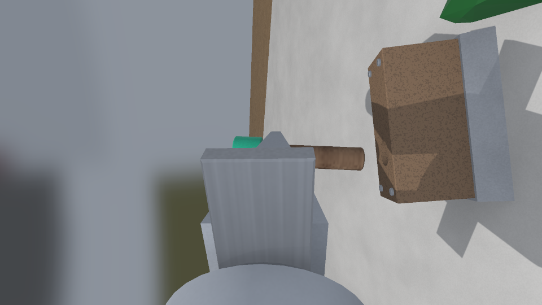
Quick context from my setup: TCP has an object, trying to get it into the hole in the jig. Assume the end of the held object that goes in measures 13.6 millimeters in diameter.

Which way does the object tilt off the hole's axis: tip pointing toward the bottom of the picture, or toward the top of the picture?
down
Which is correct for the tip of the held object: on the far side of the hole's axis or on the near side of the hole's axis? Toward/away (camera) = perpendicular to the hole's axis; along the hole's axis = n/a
far side
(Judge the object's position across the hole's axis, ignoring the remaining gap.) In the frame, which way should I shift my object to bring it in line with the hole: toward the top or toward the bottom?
top
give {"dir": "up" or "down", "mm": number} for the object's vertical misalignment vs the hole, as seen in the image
{"dir": "down", "mm": 2}
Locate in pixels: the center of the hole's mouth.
(384, 153)
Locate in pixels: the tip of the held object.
(362, 159)
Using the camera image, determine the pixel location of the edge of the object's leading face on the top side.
(362, 148)
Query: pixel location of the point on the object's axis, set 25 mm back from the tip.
(319, 157)
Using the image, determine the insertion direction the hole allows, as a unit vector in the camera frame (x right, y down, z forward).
[0.99, -0.09, -0.10]
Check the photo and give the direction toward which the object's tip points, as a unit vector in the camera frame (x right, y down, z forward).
[1.00, 0.04, -0.06]
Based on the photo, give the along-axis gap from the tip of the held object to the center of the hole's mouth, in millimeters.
10 mm
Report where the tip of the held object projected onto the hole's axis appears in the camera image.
(365, 155)
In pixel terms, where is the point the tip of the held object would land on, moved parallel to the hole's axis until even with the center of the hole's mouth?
(380, 157)
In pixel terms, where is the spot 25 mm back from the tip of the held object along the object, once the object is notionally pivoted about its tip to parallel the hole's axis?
(319, 162)
